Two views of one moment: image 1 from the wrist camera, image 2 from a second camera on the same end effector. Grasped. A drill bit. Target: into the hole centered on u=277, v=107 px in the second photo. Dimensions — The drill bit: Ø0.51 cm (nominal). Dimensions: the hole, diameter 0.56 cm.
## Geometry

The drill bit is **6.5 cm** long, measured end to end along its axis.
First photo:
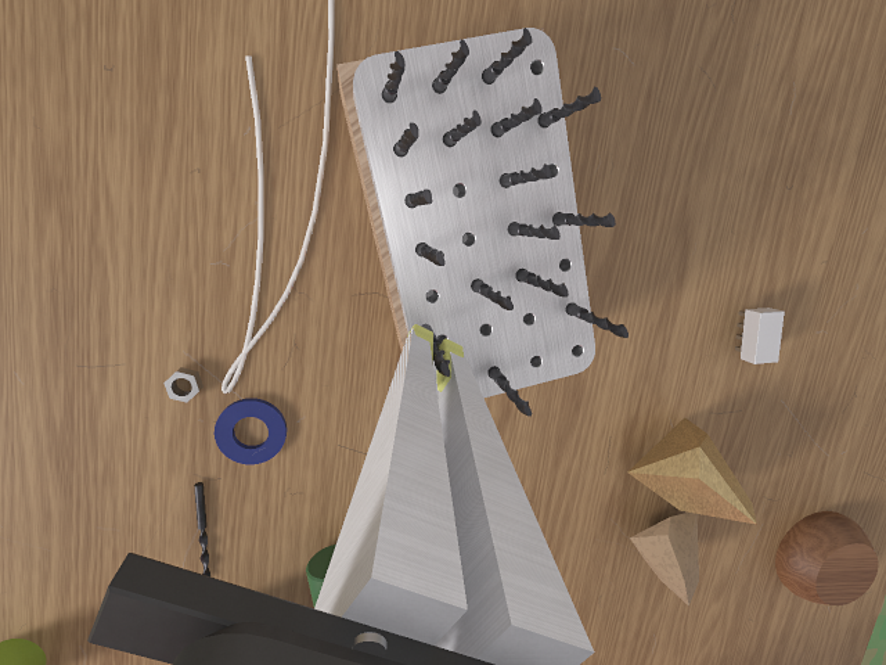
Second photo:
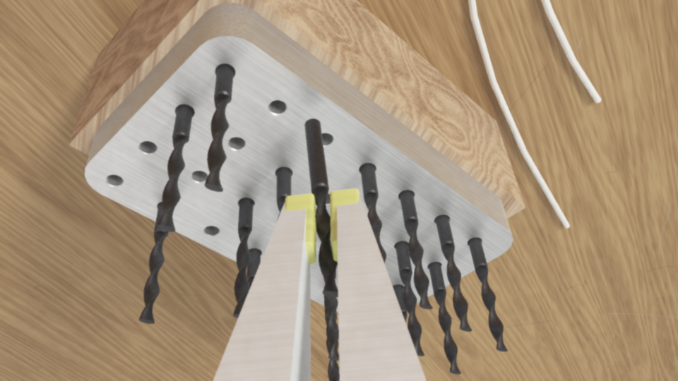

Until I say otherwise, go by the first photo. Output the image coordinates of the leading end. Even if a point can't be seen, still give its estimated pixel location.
(425, 329)
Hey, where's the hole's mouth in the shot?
(441, 340)
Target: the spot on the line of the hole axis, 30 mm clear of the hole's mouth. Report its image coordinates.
(454, 358)
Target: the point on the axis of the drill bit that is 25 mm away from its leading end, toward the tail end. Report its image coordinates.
(431, 341)
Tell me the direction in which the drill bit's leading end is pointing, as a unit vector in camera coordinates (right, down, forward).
[-0.13, -0.20, 0.97]
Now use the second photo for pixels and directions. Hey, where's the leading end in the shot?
(312, 123)
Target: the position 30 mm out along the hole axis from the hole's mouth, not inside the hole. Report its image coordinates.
(277, 174)
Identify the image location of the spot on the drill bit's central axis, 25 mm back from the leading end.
(319, 180)
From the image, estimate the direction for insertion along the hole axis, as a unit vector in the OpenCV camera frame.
[-0.05, -0.72, 0.69]
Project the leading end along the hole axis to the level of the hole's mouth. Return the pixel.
(311, 109)
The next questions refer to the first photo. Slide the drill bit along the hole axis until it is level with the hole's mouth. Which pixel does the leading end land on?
(423, 326)
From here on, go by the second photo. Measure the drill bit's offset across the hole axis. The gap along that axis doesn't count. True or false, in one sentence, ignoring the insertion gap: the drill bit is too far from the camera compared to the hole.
True, it is too far from the camera.
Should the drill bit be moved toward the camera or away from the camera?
toward the camera
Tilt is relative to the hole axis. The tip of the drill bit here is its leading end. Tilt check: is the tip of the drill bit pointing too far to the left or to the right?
left
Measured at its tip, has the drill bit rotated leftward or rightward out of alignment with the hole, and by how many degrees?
Leftward, 3°
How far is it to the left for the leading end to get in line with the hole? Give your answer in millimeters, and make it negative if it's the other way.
10.9
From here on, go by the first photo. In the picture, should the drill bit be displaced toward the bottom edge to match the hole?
Yes
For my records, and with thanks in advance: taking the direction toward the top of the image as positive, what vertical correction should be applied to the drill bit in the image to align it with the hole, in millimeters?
-7.2 mm
